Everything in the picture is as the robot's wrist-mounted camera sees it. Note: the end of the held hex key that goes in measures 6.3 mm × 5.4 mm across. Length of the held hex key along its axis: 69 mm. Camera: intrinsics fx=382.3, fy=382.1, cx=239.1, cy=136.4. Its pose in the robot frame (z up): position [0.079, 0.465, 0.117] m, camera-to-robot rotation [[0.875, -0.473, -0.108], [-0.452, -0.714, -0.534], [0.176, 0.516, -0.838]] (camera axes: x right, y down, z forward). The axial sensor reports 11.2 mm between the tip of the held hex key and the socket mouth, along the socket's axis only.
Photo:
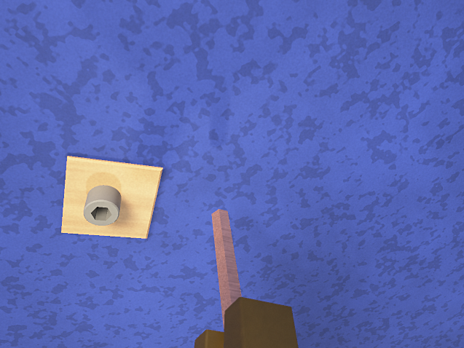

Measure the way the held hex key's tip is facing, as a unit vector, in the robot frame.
[0.03, -0.04, -1.00]
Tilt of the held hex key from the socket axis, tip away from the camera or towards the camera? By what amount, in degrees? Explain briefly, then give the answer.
If it were straight, the held hex key would be seen about 44° from end-on
It's seen about 42° from end-on
Its tail end leans 44 - 42 = 2° towards the camera, so its tip points away from the camera
Answer: 2° away
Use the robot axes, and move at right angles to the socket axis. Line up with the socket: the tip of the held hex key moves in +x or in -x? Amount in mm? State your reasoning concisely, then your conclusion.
Move right ≈ -39.8 mm, along [0.83, -0.55, 0.00]
Move away from the camera ≈ 7.4 mm, along [-0.55, -0.83, 0.00]
x: -39.8 × 0.83 + 7.4 × -0.55 = -37.1 mm
Answer: 37.1 mm -x
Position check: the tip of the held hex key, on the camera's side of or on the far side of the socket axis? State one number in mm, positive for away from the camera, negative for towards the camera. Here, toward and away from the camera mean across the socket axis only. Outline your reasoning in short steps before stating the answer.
Tip at (220, 215), socket at (101, 213)
Gap along the axis ≈ 11.2 mm
Pushed straight in, it lands at (216, 193)
Its miss has a component of 16.0 px towards the camera
Scale that way ≈ 2.17 px/mm
Offset = 16.0 / 2.17 = 7.4 mm
Answer: -7.4
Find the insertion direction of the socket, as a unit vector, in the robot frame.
[0.00, 0.00, -1.00]
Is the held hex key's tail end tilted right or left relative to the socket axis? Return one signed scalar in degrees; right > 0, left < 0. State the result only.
-3
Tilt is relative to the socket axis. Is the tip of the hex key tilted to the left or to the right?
The tip is tilted to the right.
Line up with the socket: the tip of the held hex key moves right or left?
left
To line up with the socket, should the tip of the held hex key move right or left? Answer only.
left
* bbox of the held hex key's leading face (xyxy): [211, 208, 228, 221]
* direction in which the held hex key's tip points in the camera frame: [-0.13, -0.50, 0.86]
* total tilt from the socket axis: 3°
